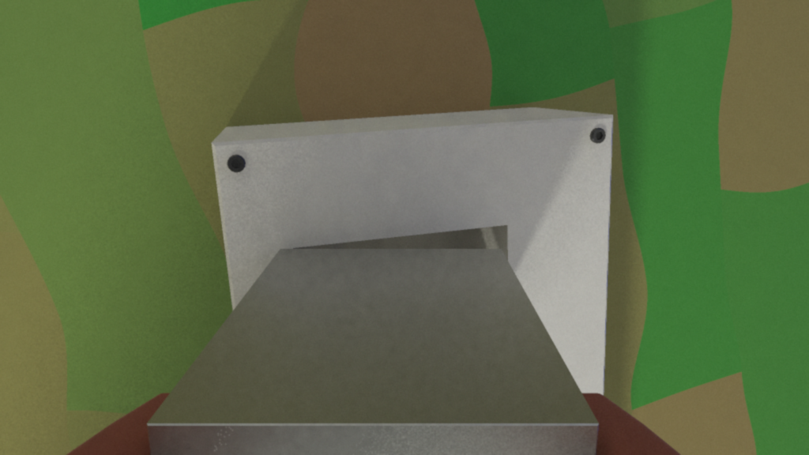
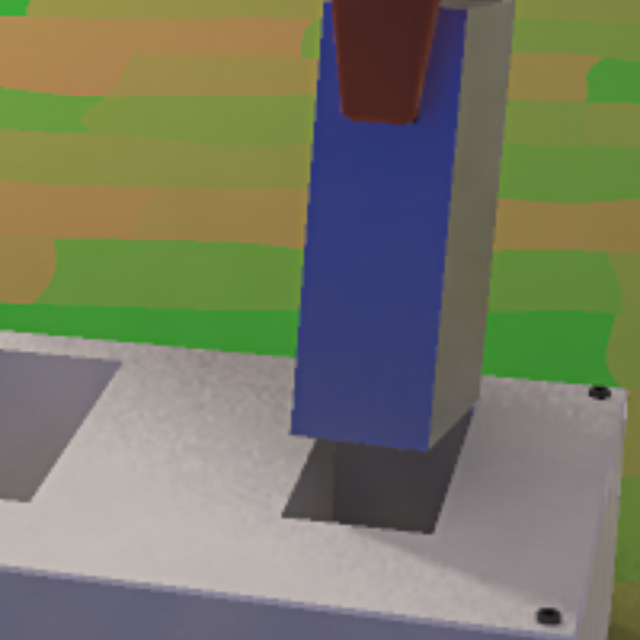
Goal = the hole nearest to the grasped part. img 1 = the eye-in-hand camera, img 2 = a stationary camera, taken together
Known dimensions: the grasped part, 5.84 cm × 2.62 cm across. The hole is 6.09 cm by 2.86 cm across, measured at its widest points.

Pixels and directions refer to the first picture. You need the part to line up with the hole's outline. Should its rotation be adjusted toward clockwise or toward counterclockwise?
It should be adjusted toward counterclockwise.
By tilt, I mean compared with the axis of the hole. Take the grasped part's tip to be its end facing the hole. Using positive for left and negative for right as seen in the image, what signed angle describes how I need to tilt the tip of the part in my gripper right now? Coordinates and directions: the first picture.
13°
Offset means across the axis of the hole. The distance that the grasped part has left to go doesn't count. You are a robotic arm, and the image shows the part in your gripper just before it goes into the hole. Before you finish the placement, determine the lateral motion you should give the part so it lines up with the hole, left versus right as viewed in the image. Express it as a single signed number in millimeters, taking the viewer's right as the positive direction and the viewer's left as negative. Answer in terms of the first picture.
+6.0 mm
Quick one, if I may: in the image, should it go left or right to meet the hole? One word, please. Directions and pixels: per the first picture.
right
